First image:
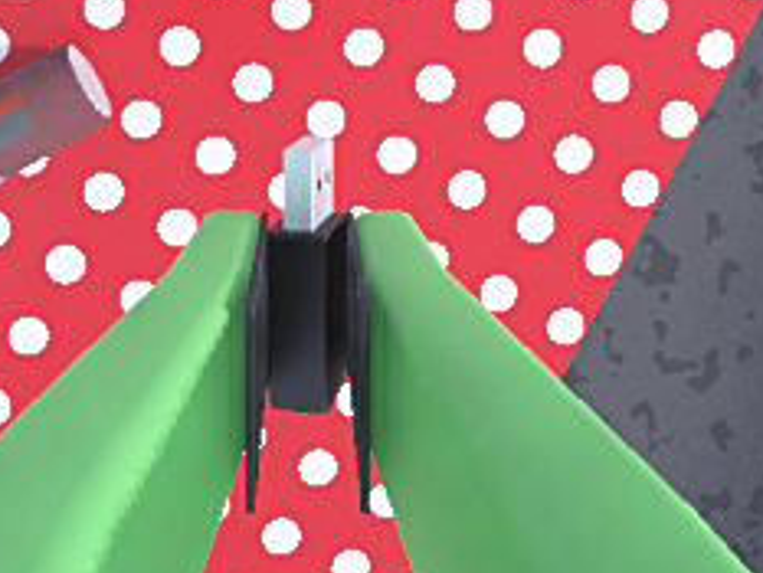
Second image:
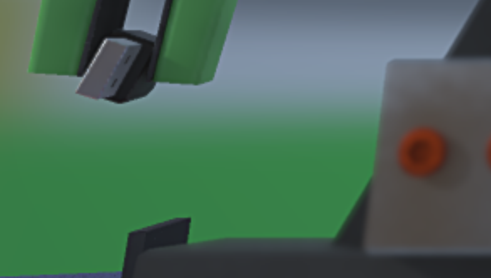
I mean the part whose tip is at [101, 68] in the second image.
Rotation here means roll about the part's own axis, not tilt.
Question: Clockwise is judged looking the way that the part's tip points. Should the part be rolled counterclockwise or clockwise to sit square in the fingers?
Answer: clockwise
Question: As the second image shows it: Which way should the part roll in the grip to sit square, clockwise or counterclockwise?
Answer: counterclockwise
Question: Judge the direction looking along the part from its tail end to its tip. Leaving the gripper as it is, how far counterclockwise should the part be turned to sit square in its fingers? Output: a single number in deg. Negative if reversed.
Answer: -14.9
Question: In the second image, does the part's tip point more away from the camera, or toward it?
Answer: toward
